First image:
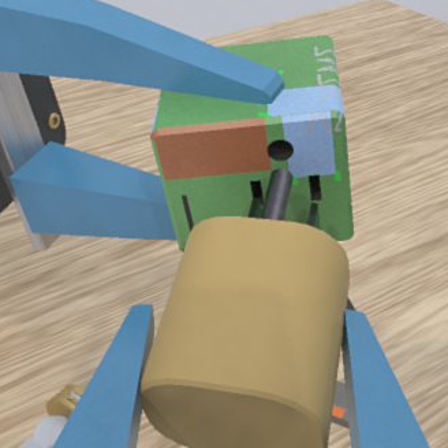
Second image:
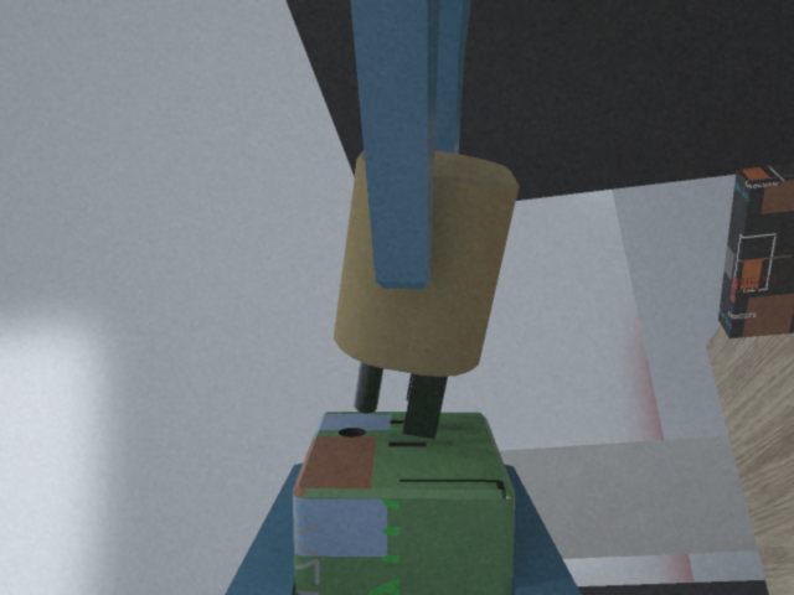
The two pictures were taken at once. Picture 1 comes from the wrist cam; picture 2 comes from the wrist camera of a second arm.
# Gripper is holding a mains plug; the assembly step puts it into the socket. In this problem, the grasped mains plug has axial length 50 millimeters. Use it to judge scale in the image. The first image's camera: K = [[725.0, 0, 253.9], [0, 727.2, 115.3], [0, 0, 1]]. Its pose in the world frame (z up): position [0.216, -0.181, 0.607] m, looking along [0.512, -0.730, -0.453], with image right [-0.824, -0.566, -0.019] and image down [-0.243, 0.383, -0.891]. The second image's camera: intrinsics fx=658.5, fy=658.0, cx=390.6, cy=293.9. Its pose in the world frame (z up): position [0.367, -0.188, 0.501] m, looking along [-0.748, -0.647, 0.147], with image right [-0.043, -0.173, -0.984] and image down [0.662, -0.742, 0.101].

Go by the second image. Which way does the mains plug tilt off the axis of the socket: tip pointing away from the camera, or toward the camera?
away
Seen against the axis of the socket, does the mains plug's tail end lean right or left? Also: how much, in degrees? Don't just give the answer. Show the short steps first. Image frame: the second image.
Tip at (394, 413)
50 mm back along its center line: (438, 163)
If it were straight, that would be at (394, 157)
The difference has a component of 42.1 px right
At about 5.57 px/mm, that's 42.1 / 5.57 = 7.6 mm
Its tail end leans asin(7.6 / 50) = 9° that way, so its tip points left
So: 9 degrees right
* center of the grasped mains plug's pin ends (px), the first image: (284, 193)
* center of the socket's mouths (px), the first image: (283, 172)
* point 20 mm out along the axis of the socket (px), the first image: (285, 237)
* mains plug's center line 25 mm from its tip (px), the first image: (261, 295)
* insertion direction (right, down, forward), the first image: [0.02, -0.56, 0.83]
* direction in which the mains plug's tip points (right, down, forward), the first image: [0.20, -0.69, 0.70]
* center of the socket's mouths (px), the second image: (381, 432)
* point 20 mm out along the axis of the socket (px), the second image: (381, 334)
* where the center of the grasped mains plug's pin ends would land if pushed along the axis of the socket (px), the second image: (394, 432)
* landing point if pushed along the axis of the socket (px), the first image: (284, 181)
